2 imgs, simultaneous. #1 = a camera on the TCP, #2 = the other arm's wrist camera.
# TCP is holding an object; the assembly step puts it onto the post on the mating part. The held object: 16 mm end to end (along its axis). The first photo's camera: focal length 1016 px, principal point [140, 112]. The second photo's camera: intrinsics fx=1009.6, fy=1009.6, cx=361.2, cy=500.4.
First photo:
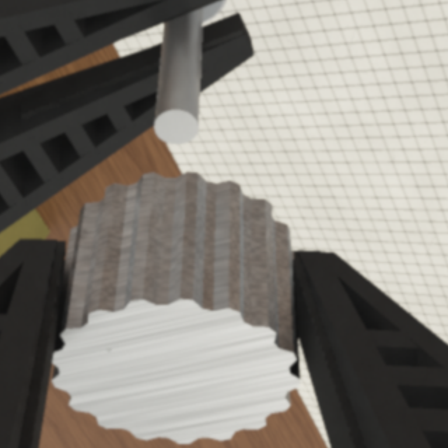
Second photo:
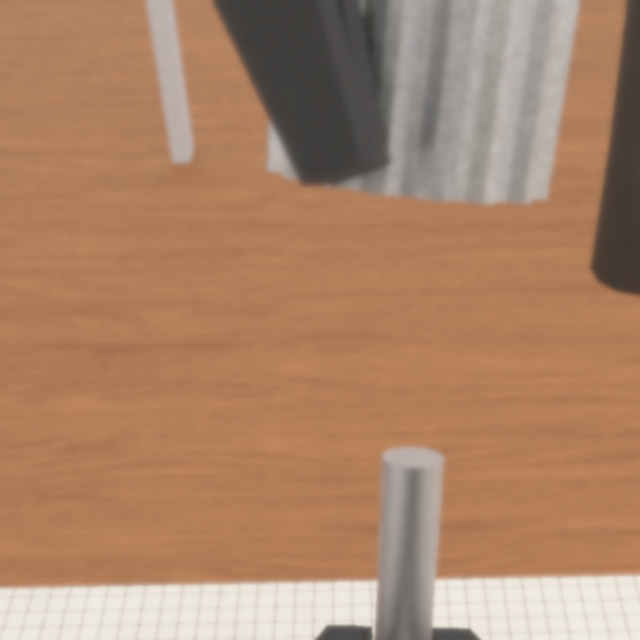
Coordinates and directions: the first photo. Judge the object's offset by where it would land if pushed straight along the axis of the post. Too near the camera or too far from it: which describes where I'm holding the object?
Too near the camera.
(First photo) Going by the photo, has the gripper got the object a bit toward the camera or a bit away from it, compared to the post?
A bit toward the camera, 2.5 mm.
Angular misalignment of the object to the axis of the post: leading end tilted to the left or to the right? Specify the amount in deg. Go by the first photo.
0°
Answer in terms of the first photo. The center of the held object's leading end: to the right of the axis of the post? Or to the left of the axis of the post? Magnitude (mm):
right, 1.3 mm
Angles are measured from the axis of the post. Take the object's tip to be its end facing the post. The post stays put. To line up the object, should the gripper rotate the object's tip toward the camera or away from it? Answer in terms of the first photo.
Rotate the tip 4° away from the camera.
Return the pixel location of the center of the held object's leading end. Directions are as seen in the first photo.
[180, 250]
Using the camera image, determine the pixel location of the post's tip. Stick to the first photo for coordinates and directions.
[176, 127]
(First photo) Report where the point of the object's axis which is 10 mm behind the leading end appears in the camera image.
[176, 327]
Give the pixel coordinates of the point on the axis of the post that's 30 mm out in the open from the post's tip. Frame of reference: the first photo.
[164, 307]
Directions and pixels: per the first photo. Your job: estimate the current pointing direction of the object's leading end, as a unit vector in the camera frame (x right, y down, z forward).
[0.07, -0.67, 0.74]
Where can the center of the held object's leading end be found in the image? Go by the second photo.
[406, 179]
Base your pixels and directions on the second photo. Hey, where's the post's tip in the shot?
[412, 457]
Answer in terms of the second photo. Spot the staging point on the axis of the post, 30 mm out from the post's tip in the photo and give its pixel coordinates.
[432, 106]
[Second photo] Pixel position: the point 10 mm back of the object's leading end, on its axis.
[421, 51]
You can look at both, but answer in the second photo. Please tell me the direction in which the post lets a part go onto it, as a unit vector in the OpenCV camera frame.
[-0.03, 0.93, 0.38]
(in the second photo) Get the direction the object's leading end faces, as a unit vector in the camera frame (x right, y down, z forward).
[-0.10, 0.91, 0.41]
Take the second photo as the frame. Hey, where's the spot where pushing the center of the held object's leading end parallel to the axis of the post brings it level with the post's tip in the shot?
[394, 448]
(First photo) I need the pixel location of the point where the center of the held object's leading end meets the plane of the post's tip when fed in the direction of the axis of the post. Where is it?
[188, 112]
